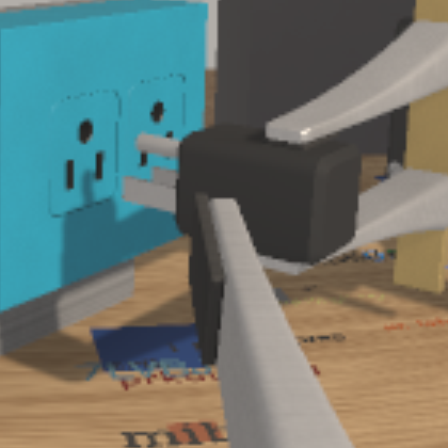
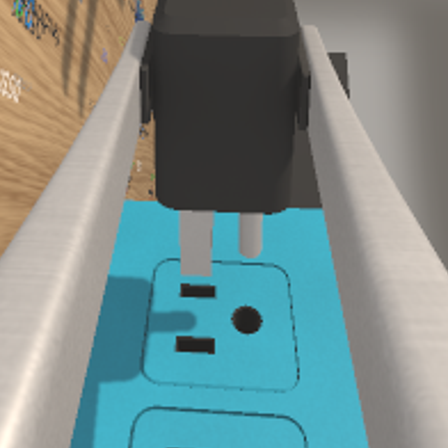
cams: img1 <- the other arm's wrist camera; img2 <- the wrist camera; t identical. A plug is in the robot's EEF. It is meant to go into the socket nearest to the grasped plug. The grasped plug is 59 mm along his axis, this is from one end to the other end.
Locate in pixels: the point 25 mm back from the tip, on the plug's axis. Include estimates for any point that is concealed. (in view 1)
[220, 180]

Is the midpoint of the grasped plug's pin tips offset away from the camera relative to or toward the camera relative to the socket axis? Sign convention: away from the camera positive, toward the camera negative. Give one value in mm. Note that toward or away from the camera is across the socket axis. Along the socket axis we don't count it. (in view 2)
0

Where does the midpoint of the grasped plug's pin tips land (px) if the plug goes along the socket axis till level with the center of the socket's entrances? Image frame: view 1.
[84, 152]

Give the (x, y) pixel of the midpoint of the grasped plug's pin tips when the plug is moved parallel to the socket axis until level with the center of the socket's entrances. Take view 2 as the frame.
[220, 316]

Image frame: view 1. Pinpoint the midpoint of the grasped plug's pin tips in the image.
[138, 163]

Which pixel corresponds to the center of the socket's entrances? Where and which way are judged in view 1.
[85, 152]

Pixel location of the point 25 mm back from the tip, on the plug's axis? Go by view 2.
[223, 149]

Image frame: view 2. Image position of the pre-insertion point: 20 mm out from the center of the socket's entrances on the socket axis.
[221, 244]

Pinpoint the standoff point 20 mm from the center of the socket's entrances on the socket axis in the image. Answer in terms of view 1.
[144, 165]

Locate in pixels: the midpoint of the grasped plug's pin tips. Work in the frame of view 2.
[221, 249]

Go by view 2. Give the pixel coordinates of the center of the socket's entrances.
[219, 318]

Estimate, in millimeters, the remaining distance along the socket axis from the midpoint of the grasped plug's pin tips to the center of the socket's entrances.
18 mm

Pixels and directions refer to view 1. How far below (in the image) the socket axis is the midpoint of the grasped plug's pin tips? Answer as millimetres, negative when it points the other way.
0
